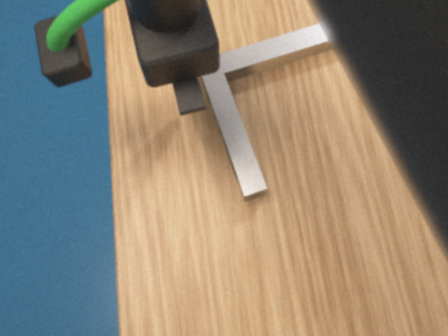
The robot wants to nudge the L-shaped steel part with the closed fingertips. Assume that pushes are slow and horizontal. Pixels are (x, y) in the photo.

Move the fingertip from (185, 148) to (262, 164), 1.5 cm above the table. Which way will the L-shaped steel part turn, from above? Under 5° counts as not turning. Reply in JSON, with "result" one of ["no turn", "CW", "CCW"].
{"result": "CCW"}
